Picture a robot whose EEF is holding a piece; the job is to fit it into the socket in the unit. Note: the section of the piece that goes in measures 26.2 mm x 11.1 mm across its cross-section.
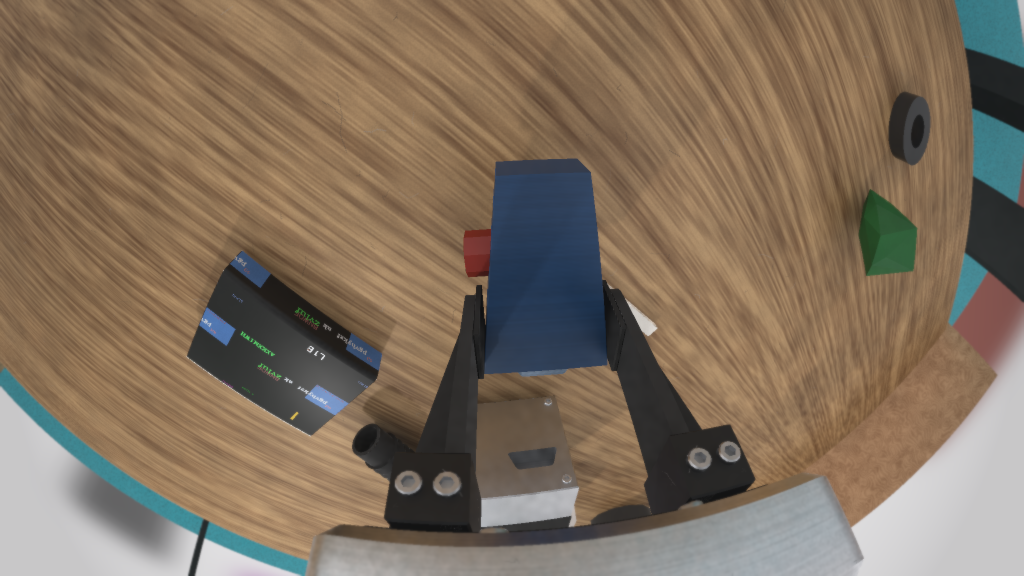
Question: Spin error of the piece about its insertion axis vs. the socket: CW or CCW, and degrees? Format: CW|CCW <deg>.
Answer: CW 4.6
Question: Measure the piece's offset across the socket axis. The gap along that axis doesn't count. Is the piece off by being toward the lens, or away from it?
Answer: Away from the lens, 4 mm.
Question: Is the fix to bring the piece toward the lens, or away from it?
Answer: Toward the lens, 4 mm.
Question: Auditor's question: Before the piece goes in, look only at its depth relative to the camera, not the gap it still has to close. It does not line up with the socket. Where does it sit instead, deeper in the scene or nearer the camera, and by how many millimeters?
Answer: Deeper in the scene, 4 mm
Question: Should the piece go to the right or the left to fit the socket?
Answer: It should go to the left.
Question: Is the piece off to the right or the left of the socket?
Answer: It's off to the right.
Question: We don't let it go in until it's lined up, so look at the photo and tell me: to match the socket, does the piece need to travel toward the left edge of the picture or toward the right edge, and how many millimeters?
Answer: Toward the left edge, 2 mm
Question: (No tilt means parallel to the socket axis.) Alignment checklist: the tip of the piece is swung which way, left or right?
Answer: right
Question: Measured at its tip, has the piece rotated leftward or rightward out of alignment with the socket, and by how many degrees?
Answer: Rightward, 1.7°
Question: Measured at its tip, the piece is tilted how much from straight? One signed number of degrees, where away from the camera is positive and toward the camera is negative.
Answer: -2.0°
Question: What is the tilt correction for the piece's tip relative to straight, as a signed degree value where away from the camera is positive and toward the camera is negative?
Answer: +2.0°
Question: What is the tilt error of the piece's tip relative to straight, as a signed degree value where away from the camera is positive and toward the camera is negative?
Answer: -2.0°
